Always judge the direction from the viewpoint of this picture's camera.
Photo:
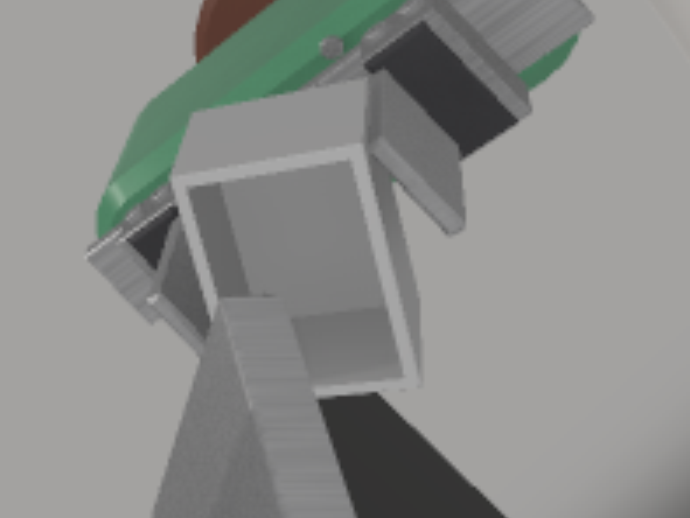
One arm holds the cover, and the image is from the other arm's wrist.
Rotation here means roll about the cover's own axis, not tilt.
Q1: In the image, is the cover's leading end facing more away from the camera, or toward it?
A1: Toward

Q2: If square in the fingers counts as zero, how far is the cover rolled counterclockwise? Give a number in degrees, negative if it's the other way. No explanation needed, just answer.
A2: -28
